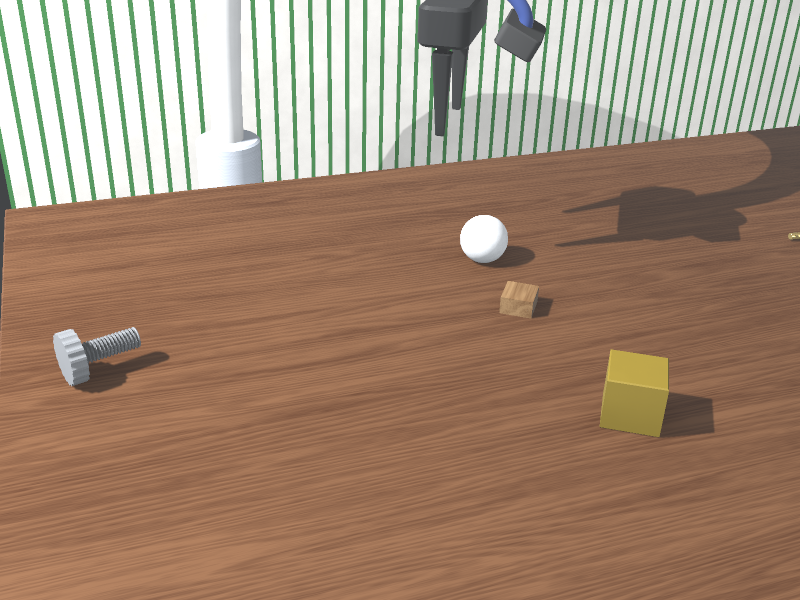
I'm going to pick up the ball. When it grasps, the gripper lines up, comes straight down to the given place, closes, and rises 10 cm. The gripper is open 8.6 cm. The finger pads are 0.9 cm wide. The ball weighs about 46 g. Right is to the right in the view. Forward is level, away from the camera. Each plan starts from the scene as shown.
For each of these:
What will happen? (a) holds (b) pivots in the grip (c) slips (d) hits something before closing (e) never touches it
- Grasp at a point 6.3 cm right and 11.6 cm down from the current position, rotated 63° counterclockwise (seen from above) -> e
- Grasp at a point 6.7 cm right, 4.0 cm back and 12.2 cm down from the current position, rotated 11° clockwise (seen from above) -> c
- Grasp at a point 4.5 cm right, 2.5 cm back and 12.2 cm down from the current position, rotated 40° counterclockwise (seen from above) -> a
